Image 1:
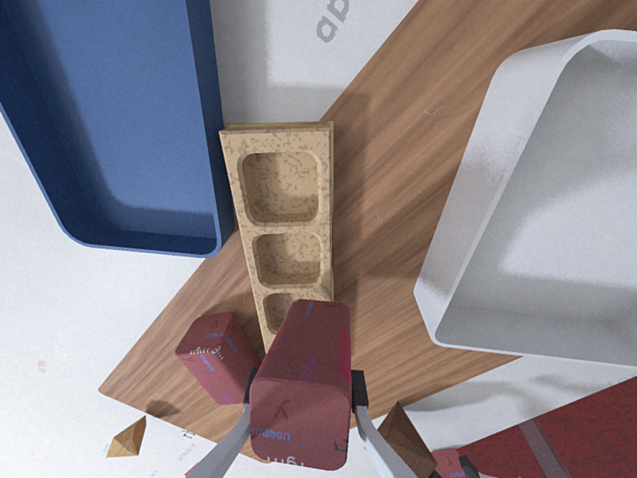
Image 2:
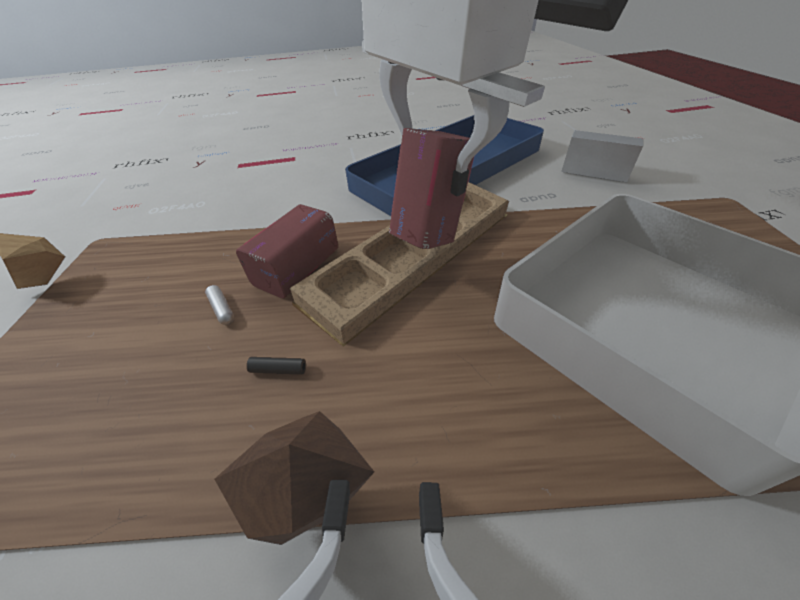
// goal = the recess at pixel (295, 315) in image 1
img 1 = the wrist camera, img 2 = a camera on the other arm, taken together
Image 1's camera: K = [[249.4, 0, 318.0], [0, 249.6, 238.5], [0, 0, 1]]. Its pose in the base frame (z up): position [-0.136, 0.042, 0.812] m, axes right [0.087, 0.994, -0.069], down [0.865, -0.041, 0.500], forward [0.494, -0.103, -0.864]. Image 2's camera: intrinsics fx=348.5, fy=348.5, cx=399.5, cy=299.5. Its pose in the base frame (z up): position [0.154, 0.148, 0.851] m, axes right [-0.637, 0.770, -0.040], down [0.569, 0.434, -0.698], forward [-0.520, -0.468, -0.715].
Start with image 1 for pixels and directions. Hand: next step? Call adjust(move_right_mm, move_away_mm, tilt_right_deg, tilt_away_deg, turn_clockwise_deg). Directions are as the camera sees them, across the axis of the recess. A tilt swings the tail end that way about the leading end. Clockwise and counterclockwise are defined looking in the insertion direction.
adjust(-16.7, 8.9, 8, 18, -3)
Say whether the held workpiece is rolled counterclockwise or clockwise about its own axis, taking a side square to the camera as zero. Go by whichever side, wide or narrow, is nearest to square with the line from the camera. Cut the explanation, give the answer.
Counterclockwise
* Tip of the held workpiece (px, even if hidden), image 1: x=319, y=327
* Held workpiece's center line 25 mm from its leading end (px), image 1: x=314, y=353
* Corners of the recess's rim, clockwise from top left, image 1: x=264, y=295, x=321, y=293, x=322, y=332, x=271, y=334
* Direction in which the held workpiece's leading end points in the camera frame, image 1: [0.12, -0.20, 0.97]
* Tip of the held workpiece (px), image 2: x=421, y=237
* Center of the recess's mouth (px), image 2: x=396, y=250
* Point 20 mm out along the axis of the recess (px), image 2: x=396, y=228
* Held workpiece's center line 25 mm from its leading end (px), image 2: x=428, y=202
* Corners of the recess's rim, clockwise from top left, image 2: x=360, y=250, x=395, y=228, x=431, y=249, x=397, y=274
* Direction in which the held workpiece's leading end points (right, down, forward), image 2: [-0.15, 0.86, 0.50]
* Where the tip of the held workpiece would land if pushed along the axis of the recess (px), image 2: x=420, y=255
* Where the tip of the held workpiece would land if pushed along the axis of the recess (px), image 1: x=319, y=306
